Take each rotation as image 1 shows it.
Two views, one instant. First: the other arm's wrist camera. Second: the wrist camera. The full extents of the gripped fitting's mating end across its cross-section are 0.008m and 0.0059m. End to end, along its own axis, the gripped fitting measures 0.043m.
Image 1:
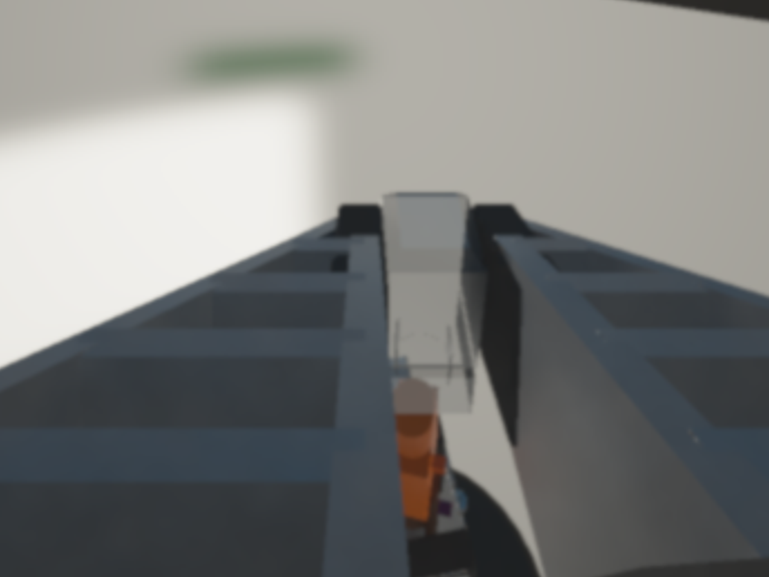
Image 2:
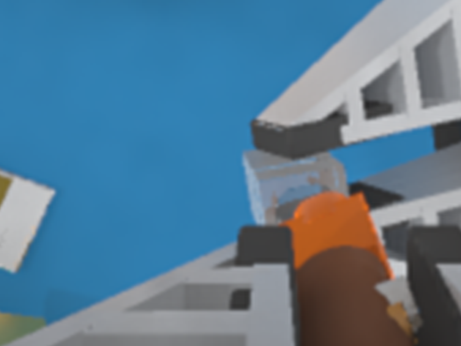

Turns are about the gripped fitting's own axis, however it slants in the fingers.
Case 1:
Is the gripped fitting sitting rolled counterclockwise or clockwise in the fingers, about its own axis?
clockwise

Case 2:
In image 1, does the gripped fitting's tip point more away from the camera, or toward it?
toward
